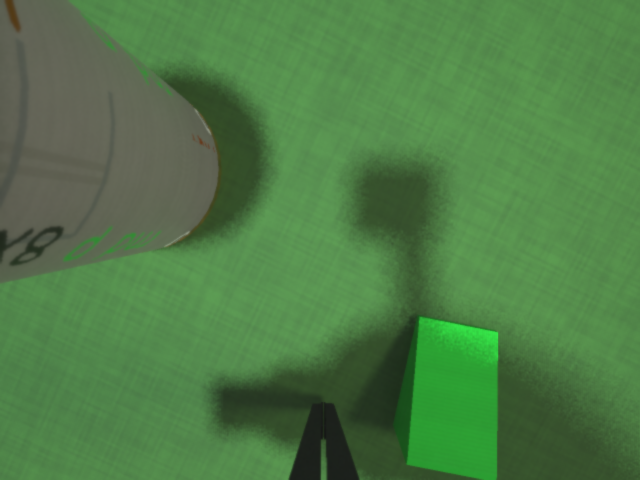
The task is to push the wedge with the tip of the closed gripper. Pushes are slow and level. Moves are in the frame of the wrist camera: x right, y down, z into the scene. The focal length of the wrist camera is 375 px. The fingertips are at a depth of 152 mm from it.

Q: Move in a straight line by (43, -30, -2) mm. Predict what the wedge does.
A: It slides, and turns clockwise by about 20° (seen from above).
